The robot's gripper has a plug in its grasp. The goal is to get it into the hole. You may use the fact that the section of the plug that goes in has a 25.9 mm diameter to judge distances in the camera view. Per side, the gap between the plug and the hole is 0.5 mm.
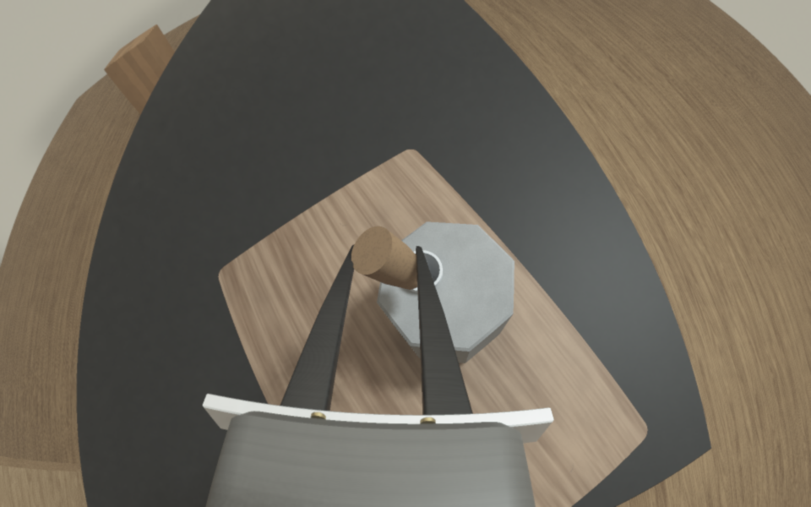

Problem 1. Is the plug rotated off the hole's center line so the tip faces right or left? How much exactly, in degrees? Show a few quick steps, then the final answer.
Tip at [412, 274]
30 mm back along its center line: [383, 257]
If it were straight, that would be at [406, 253]
The difference has a component of 23.0 px left
At about 1.84 px/mm, that's 23.0 / 1.84 = 12.5 mm
Its tail end leans asin(12.5 / 30) = 25° that way, so its tip points right
Answer: Right, 25°
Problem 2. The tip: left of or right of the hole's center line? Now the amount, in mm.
Left, 6.0 mm
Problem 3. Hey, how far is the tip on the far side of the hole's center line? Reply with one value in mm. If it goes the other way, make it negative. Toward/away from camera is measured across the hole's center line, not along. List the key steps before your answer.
Tip at [412, 274], hole at [420, 269]
Gap along the axis ≈ 23.9 mm
Pushed straight in, it lands at [416, 287]
Its miss has a component of 15.5 px toward the camera
Scale that way ≈ 1.35 px/mm
Offset = 15.5 / 1.35 = 11.5 mm
Answer: -11.5
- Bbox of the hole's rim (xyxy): [401, 252, 439, 288]
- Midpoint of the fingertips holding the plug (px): [386, 247]
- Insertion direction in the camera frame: [0.13, 0.42, 0.90]
